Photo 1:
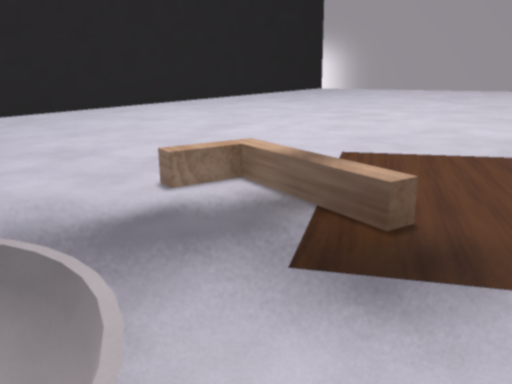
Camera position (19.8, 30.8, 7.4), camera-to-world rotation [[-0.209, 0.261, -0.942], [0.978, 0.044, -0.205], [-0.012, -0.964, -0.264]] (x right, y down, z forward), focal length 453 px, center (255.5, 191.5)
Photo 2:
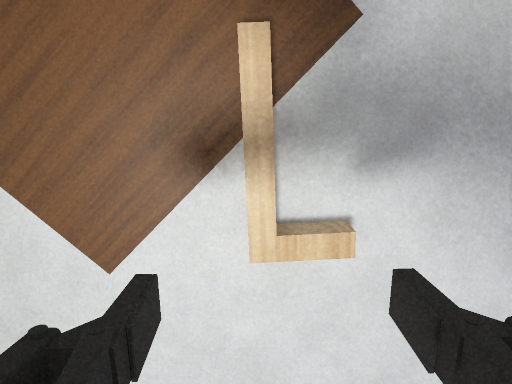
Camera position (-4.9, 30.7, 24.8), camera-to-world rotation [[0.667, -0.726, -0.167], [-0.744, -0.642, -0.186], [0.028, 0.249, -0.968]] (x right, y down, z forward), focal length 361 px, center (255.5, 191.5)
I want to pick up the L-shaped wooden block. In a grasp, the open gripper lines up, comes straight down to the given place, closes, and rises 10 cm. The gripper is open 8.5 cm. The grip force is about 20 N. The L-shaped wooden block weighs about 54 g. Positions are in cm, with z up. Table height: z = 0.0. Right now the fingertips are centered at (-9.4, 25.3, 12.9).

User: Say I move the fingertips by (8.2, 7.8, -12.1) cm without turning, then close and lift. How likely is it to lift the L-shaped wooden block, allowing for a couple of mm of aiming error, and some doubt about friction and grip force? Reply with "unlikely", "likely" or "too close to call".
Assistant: likely

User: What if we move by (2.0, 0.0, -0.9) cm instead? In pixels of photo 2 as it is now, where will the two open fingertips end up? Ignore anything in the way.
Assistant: (197, 248) and (417, 244)

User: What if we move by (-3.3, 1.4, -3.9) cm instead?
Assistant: (112, 282) and (289, 278)

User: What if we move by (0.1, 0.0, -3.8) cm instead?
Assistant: (179, 253) and (360, 249)

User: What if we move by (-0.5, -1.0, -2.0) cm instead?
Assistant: (181, 292) and (378, 287)
